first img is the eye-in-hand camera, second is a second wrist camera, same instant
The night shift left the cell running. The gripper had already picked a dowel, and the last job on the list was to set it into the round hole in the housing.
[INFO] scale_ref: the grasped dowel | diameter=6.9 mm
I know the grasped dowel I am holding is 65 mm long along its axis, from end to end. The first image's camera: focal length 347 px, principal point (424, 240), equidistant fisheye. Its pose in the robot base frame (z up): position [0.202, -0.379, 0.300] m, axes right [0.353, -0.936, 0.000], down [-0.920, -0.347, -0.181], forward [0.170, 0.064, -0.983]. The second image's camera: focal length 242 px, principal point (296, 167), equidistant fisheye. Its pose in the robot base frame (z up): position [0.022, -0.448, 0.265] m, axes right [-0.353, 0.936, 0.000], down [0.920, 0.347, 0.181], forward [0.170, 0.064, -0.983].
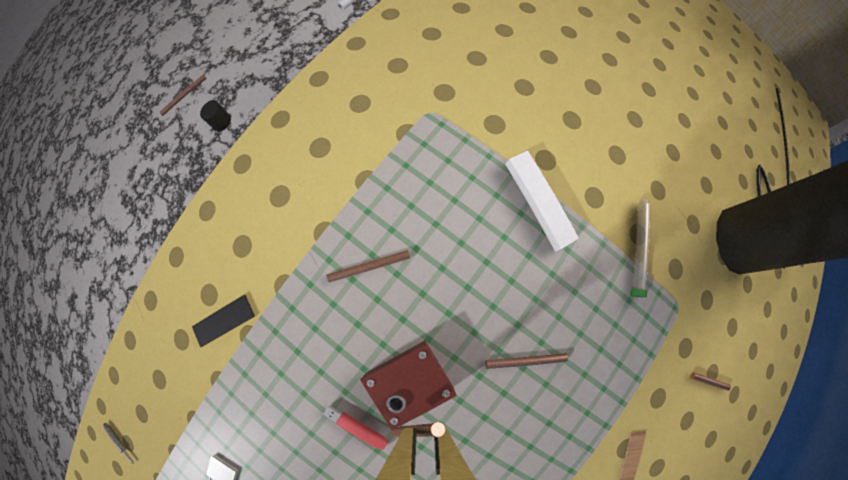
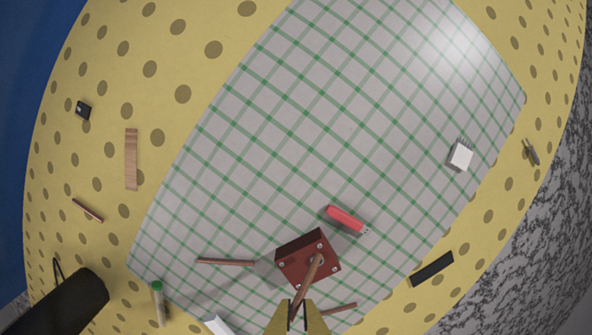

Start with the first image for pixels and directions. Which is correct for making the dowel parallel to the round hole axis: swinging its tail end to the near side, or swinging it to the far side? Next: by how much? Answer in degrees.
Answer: 27° to the far side
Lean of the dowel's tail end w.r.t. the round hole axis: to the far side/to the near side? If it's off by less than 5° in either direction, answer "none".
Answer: Near side
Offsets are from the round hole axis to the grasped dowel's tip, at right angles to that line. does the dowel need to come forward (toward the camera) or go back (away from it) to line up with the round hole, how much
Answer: forward, 14.2 mm
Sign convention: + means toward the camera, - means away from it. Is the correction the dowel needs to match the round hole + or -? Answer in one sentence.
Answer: The correction is +.
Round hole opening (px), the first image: (395, 404)
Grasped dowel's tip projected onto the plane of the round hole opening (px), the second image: (317, 247)
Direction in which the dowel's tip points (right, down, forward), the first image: [-0.38, 0.50, 0.78]
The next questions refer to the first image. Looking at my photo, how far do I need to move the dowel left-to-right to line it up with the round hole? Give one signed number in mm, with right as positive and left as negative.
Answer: -4.1 mm
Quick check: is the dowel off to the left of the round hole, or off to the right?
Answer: It's off to the right.
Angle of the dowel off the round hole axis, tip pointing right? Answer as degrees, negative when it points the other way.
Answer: -17
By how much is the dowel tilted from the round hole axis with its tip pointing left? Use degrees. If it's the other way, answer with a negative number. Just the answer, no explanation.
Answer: +17
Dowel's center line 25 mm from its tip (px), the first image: (409, 431)
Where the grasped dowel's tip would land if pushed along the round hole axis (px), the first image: (397, 424)
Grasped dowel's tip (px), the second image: (318, 255)
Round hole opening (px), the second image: (317, 261)
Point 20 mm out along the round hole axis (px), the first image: (393, 413)
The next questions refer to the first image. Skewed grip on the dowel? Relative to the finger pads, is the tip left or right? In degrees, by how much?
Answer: 22° left
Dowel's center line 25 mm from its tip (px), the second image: (308, 278)
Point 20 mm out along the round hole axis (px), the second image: (319, 273)
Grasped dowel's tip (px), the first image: (395, 431)
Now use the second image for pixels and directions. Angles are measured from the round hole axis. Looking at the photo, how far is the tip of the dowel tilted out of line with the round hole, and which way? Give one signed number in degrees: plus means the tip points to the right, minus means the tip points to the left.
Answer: 26°
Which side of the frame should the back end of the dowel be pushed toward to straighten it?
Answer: Right
